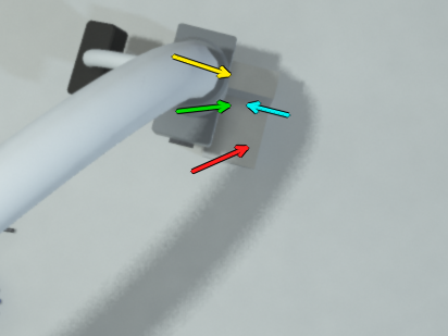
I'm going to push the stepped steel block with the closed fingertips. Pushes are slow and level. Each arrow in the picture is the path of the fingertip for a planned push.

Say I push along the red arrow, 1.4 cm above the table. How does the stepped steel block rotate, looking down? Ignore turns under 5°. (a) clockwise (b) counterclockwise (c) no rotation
b
